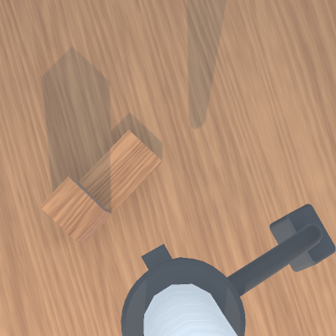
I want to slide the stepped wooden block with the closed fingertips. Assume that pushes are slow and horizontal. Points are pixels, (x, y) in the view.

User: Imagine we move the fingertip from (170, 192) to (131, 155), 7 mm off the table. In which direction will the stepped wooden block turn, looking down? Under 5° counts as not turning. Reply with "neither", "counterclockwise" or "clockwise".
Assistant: counterclockwise
